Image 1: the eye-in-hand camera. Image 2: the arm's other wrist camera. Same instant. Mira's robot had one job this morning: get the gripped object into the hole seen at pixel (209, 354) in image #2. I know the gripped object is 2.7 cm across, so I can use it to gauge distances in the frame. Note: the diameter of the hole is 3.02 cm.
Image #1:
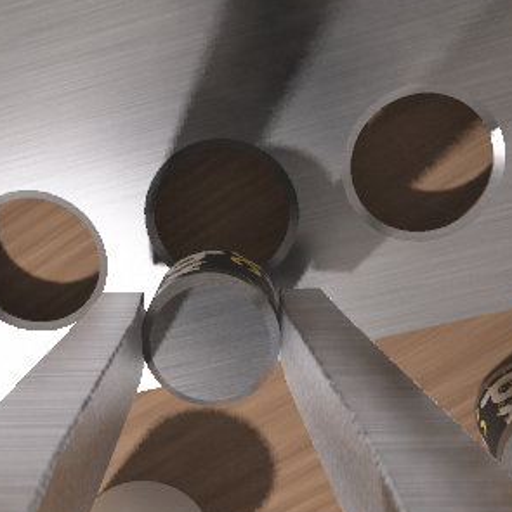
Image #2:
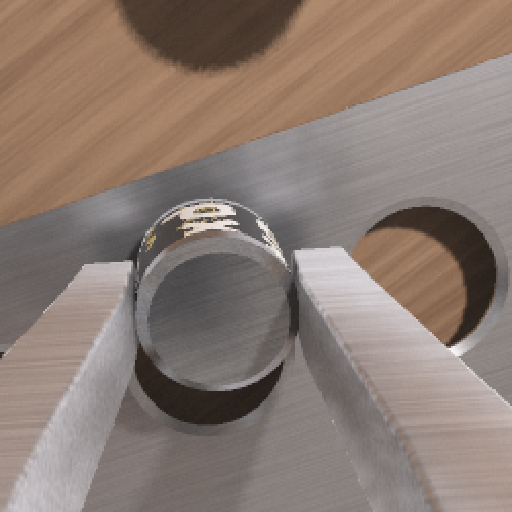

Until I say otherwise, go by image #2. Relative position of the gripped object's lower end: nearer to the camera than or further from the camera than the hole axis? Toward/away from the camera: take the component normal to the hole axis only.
nearer
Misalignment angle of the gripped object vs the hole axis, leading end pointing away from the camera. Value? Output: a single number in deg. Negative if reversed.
-6
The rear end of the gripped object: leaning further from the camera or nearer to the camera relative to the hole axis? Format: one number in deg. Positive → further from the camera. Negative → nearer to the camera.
6
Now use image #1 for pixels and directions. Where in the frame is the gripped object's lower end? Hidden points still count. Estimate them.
(216, 305)
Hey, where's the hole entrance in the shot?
(221, 215)
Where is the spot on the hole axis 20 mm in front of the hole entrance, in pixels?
(217, 242)
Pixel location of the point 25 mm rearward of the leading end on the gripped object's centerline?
(210, 338)
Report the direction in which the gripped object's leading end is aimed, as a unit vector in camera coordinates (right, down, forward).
[0.06, -0.23, 0.97]
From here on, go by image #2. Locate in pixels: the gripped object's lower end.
(208, 264)
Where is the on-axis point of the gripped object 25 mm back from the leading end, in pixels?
(217, 313)
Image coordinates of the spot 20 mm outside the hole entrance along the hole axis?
(214, 388)
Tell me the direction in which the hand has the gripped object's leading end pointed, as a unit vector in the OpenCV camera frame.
[-0.06, -0.30, 0.95]
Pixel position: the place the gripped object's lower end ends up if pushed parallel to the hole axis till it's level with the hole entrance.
(207, 259)
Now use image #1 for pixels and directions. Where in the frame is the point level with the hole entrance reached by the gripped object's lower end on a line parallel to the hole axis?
(217, 297)
